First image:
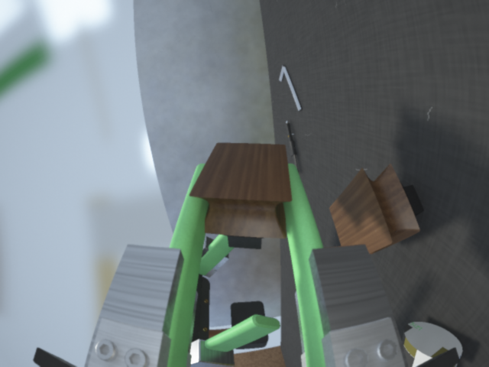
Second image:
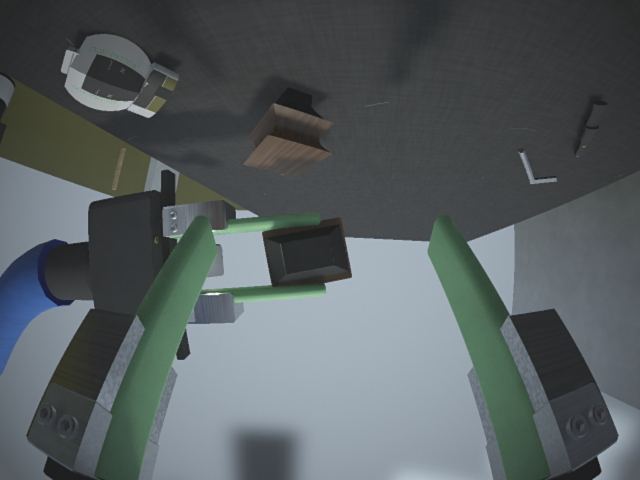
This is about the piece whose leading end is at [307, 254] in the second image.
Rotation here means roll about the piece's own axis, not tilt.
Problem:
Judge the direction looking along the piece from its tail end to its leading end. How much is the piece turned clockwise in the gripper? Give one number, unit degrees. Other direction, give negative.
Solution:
+6
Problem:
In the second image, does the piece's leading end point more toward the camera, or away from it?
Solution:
toward
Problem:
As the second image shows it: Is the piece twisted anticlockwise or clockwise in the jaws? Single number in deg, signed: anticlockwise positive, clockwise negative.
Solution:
+6
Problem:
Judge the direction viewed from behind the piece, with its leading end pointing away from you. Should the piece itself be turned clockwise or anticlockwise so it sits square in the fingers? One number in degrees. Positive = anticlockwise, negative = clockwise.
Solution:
+6
